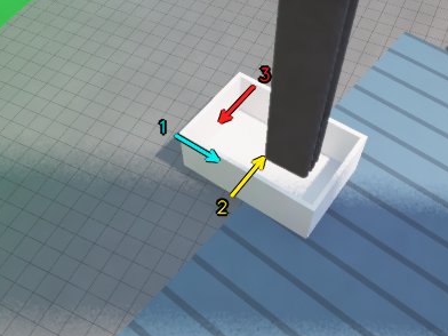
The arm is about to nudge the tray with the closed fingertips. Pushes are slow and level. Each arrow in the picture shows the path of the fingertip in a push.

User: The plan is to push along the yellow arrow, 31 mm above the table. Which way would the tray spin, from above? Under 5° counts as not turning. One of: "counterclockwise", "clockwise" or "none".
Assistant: none
